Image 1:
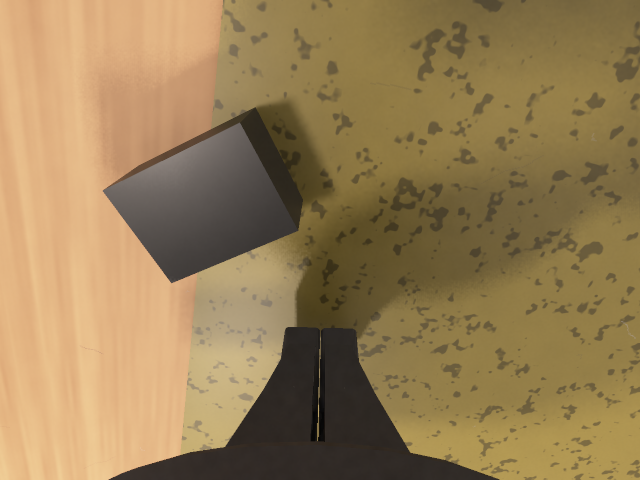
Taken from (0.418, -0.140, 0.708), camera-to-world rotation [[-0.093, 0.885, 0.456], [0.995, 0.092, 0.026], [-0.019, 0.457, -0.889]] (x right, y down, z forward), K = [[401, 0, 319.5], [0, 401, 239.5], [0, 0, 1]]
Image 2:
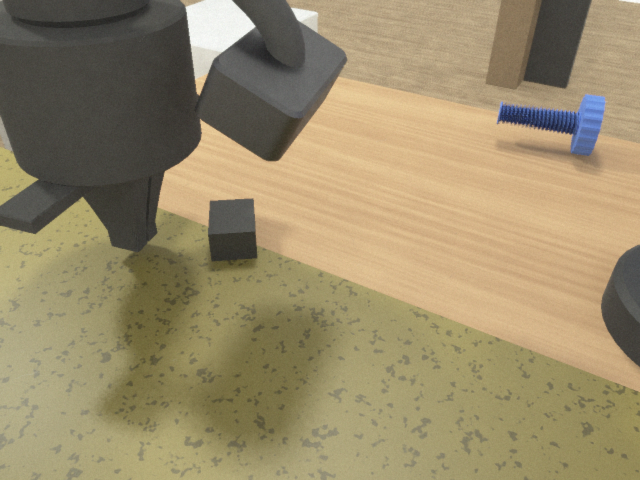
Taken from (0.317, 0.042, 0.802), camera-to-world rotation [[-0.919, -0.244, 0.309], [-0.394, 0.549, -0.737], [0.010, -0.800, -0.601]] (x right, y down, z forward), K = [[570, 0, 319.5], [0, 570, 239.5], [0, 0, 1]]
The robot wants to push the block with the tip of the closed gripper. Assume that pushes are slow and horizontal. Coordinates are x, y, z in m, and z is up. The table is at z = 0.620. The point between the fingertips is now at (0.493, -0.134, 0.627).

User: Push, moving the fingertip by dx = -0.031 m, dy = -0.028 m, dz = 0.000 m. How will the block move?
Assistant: It slides, and turns clockwise by about 25° (seen from above).

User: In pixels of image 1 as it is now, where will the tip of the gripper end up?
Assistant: (210, 235)

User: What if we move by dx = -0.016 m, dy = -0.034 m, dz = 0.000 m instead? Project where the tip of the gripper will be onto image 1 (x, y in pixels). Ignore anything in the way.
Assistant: (188, 289)

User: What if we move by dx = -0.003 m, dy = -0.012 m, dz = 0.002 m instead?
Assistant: (274, 341)
